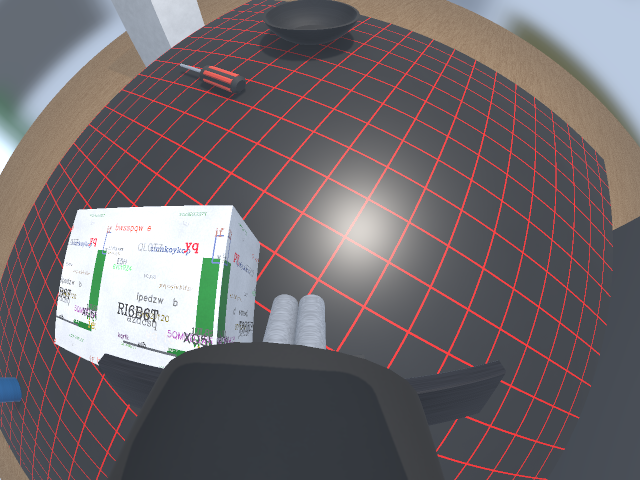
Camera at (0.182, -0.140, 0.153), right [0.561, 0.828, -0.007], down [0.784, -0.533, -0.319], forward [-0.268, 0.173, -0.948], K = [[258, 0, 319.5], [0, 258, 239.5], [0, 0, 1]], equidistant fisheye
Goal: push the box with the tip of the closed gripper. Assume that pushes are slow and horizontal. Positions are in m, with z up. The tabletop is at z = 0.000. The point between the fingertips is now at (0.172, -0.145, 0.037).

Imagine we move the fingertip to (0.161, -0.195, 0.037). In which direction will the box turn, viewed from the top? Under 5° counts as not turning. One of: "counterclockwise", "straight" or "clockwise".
clockwise

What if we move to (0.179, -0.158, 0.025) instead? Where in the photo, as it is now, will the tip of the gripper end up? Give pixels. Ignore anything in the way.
(287, 338)

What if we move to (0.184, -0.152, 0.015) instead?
(306, 339)

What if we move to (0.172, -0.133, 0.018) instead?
(322, 299)

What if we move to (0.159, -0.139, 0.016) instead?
(300, 286)
